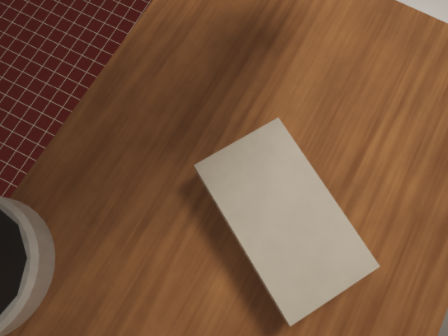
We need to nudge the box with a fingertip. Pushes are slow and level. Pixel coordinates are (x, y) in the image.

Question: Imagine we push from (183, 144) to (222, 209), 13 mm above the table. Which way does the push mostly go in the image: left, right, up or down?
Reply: down

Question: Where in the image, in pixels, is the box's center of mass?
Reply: (280, 216)

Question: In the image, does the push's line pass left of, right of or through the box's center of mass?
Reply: Left of it

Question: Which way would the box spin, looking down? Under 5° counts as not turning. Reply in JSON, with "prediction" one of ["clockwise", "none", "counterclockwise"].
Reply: {"prediction": "counterclockwise"}
